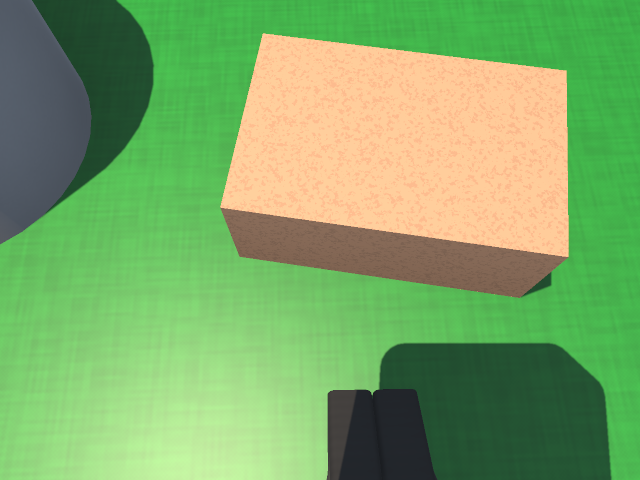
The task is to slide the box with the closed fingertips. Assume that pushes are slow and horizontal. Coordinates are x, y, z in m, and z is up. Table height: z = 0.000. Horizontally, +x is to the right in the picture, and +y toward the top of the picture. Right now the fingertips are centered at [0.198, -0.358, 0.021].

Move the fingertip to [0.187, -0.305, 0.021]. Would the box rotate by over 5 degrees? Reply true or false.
true
